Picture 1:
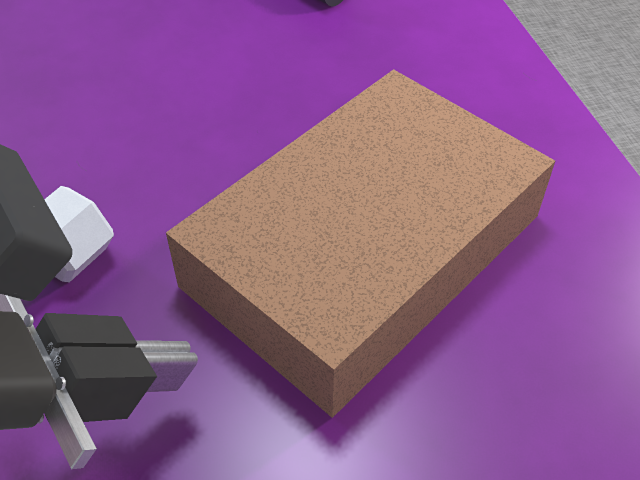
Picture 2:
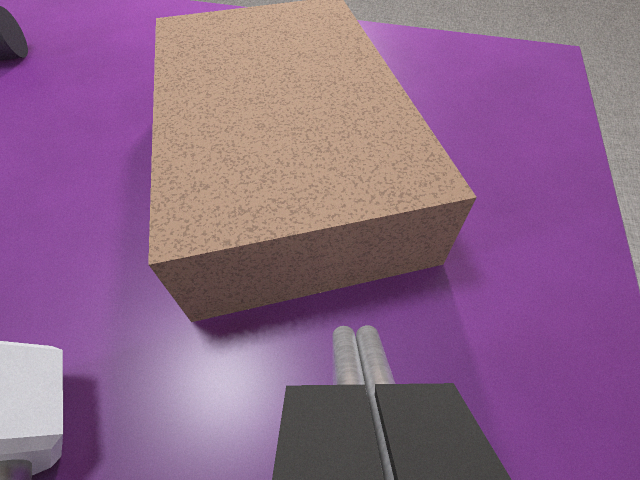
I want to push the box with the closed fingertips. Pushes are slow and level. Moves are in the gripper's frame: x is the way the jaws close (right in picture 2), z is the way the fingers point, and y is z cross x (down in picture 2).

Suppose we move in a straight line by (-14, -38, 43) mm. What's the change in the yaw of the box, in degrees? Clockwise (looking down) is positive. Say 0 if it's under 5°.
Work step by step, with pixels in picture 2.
The push goes from (354, 356) to (311, 216).
In picture 2, it goes mostly up.
The center of mass is at (281, 125). Projected to the push's height, it's at (279, 111).
The push's line passes through the center of mass.
Pushing up, through the center of mass, slides it with almost no turn.
Answer: 0
